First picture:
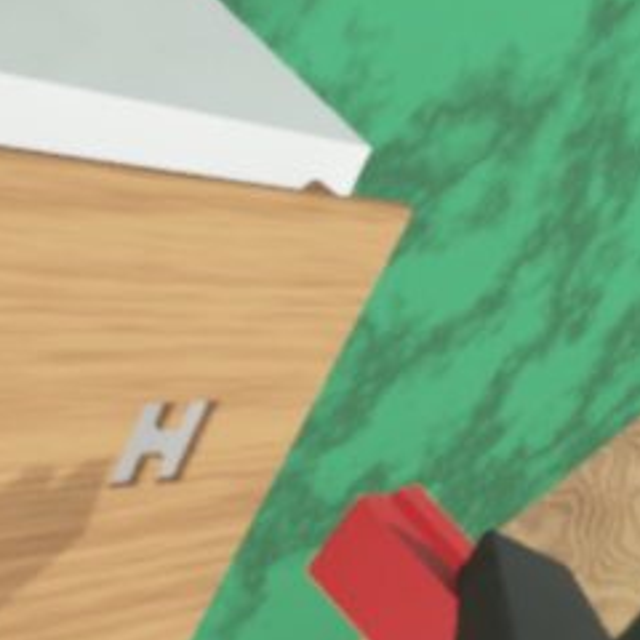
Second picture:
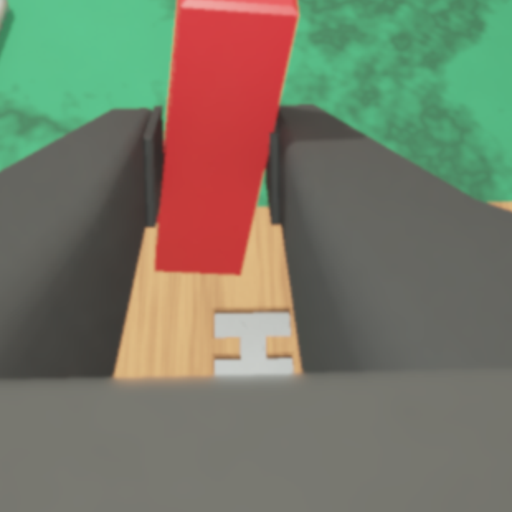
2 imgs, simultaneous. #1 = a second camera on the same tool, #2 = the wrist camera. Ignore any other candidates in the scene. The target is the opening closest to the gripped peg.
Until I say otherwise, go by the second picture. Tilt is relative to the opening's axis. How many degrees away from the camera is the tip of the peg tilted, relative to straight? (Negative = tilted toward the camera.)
-2°
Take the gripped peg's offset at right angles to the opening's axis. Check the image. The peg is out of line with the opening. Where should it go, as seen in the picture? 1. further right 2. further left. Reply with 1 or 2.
1
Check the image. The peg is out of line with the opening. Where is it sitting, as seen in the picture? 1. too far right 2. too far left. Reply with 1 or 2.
2
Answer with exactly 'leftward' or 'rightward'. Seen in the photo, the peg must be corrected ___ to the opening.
rightward
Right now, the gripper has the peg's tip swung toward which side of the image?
Left
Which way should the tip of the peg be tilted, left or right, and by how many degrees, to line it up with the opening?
Right, 7 degrees
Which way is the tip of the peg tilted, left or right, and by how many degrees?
Left, 7 degrees
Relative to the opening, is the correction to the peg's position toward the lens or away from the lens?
Toward the lens
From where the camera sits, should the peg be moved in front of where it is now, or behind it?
in front
